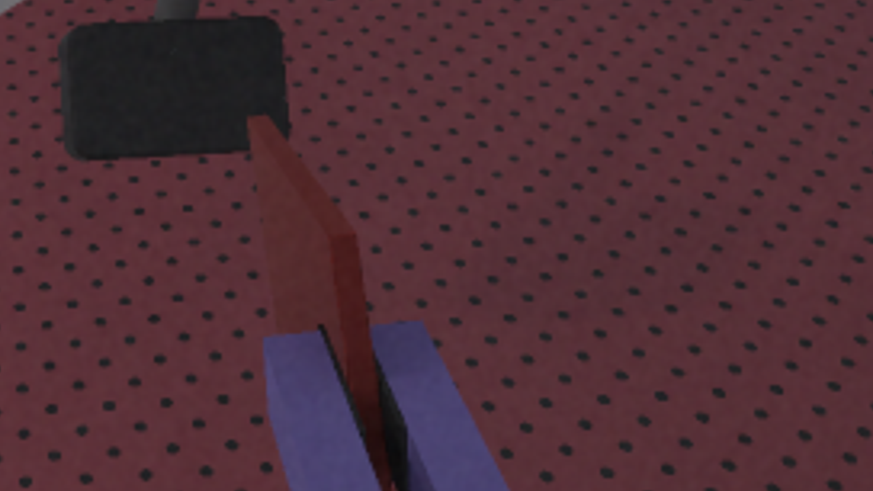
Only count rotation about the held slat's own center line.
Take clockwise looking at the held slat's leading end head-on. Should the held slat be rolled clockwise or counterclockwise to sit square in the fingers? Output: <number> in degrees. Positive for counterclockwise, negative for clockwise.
2
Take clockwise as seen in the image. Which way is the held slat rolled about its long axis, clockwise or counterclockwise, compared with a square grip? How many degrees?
2° counterclockwise
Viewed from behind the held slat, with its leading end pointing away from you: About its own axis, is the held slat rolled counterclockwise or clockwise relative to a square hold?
counterclockwise
